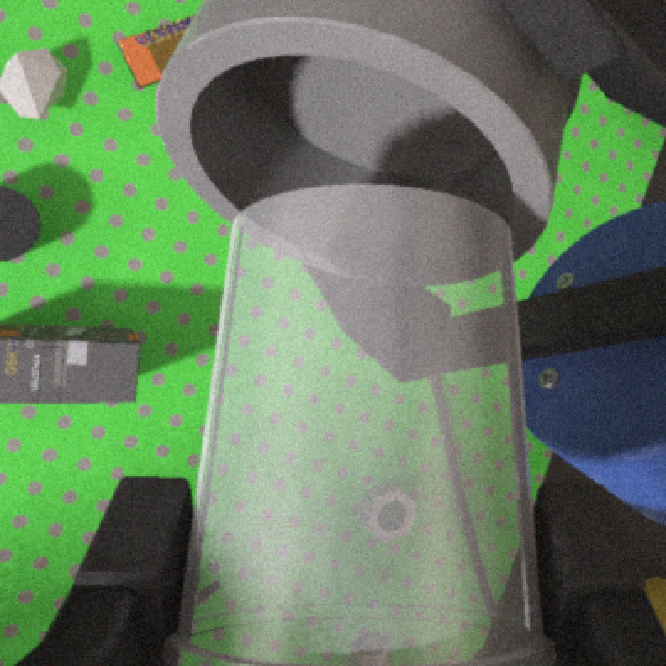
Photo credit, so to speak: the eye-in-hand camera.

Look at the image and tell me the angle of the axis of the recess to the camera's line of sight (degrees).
55°

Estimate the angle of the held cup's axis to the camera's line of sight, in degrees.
70°

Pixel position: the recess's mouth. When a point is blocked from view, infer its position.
(349, 182)

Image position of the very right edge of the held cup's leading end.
(504, 250)

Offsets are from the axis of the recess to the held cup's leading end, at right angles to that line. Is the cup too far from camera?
Yes

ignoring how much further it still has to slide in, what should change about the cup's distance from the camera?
make it closer

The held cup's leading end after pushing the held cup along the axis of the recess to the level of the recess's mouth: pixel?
(383, 205)

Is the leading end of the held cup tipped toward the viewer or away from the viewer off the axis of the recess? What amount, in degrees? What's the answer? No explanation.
toward, 10°

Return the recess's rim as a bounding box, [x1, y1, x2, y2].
[191, 55, 513, 271]

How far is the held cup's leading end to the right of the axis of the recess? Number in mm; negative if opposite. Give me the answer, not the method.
6.1

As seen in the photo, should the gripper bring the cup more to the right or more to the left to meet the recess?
It should bring it more to the left.

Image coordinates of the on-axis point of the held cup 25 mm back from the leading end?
(367, 406)

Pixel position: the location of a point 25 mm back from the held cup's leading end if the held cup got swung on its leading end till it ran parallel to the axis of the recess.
(326, 391)

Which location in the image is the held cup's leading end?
(372, 240)

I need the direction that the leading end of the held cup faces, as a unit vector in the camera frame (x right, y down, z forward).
[0.01, -0.95, 0.31]

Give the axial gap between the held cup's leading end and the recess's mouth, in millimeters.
6.8 mm

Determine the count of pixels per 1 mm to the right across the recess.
6.5
